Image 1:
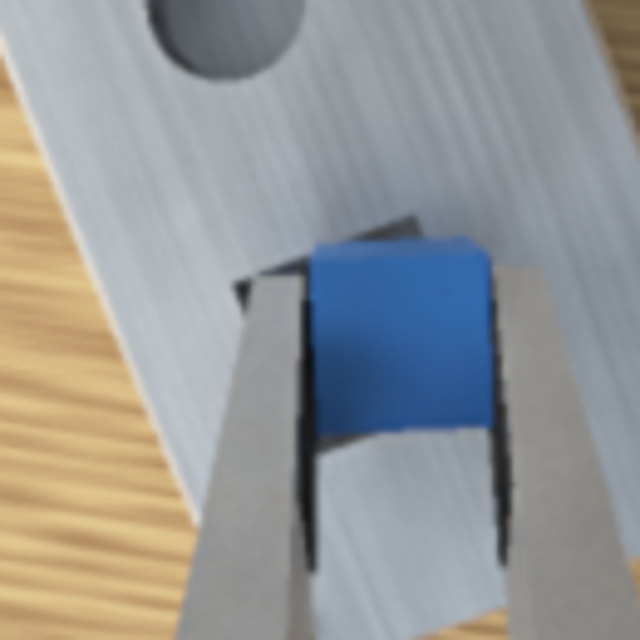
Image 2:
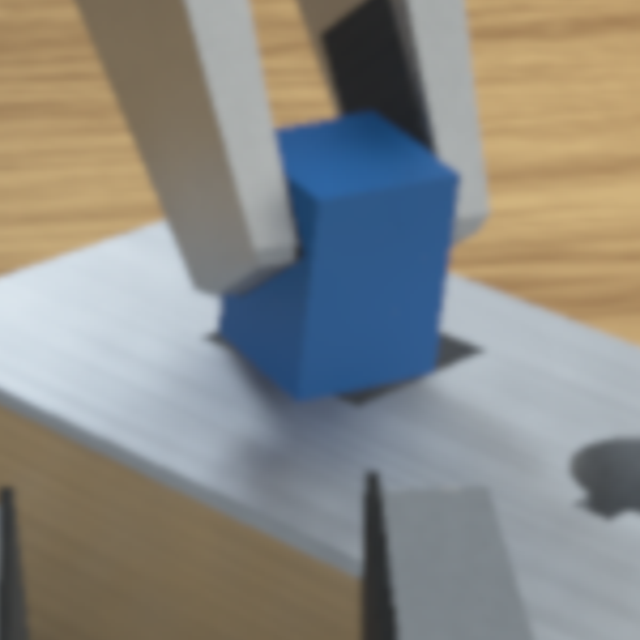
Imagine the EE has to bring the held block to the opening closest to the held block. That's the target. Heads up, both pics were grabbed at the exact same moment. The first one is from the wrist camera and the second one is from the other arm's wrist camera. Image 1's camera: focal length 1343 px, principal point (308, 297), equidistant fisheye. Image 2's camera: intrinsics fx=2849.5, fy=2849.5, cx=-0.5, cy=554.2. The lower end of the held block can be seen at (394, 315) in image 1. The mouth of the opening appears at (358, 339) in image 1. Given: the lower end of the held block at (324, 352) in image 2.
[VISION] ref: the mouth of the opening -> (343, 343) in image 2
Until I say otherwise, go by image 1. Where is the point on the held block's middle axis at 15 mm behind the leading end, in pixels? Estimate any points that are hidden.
(399, 332)
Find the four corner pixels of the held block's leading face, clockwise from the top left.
(315, 243), (467, 236), (472, 386), (322, 393)
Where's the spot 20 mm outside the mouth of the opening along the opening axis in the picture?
(354, 375)
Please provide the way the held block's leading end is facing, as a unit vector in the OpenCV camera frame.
[0.03, -0.11, 0.99]
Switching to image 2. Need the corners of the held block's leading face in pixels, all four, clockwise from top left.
(217, 331), (350, 305), (434, 373), (297, 402)
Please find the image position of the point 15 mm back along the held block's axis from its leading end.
(337, 233)
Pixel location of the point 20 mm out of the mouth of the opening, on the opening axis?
(361, 181)
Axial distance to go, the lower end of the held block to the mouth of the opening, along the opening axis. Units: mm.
1 mm
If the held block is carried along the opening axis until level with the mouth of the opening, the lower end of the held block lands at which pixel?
(323, 359)
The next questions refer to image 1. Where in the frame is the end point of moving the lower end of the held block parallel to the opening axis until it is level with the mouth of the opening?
(394, 314)
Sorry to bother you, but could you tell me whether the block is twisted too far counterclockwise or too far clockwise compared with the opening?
Clockwise
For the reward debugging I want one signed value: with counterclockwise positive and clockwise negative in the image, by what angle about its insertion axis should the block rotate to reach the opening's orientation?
19°
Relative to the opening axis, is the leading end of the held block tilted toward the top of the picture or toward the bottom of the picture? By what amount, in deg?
3° down
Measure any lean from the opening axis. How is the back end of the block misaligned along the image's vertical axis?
Tilted up
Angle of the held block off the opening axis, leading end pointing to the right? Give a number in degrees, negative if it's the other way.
-2
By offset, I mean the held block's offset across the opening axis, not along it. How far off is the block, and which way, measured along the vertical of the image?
3 mm toward the top
